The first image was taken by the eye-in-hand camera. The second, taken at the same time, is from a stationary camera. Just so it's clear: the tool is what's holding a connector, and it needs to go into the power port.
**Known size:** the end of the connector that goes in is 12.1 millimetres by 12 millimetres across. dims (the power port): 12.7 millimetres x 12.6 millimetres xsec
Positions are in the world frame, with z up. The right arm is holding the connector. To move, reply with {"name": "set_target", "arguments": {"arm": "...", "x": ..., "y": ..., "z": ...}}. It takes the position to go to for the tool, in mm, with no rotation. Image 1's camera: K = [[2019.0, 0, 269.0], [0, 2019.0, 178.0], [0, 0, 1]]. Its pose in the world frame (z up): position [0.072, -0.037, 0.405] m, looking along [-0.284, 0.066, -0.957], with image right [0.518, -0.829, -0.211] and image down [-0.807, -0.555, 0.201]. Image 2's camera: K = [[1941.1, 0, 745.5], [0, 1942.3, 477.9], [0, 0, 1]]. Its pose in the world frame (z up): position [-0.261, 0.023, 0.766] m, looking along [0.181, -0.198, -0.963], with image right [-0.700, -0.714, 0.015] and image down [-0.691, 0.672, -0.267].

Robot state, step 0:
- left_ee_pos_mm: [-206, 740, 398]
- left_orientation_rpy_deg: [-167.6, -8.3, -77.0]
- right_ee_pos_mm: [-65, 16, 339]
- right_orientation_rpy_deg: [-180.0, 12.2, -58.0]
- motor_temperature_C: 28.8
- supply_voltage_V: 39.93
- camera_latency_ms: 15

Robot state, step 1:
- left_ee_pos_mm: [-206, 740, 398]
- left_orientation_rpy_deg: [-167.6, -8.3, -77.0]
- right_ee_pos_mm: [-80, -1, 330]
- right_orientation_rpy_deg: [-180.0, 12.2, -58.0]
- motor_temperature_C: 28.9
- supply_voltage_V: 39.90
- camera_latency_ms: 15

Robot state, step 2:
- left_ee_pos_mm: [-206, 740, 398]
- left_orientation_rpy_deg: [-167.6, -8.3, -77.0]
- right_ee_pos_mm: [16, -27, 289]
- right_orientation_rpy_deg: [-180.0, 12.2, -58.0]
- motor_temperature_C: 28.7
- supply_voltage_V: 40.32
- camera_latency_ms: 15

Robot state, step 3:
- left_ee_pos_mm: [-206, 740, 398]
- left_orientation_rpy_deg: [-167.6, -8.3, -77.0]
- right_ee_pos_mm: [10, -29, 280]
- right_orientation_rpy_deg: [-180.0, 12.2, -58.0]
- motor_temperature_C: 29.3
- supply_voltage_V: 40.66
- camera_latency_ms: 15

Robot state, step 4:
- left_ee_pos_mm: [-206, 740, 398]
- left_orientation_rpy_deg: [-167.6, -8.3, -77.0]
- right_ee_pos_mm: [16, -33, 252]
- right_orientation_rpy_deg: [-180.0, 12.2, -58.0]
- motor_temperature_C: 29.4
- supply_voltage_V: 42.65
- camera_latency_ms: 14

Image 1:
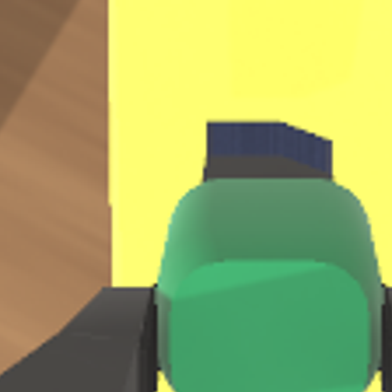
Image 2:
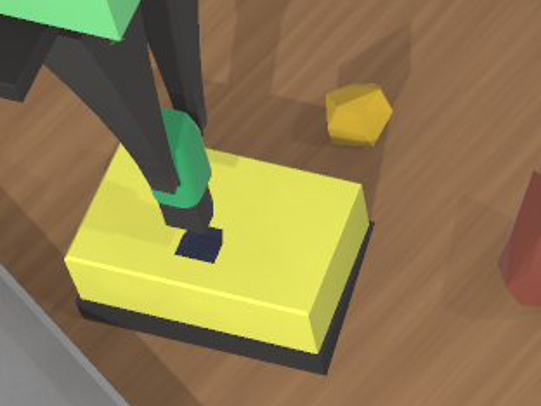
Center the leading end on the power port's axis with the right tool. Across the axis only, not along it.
{"name": "set_target", "arguments": {"arm": "right", "x": 16, "y": -33, "z": 252}}
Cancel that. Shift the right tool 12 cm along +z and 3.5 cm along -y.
{"name": "set_target", "arguments": {"arm": "right", "x": 16, "y": -68, "z": 372}}
